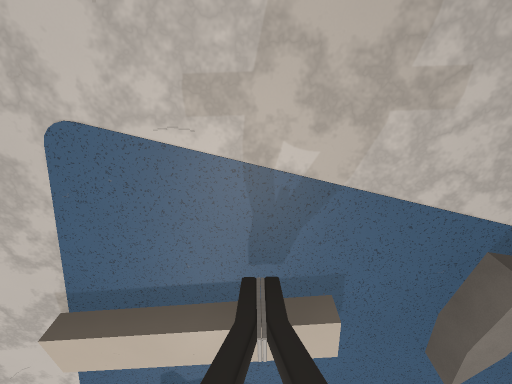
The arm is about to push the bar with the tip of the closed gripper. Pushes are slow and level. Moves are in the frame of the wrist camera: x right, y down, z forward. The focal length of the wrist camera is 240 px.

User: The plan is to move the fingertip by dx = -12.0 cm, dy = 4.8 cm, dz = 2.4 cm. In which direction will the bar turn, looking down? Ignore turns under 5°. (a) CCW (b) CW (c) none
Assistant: a
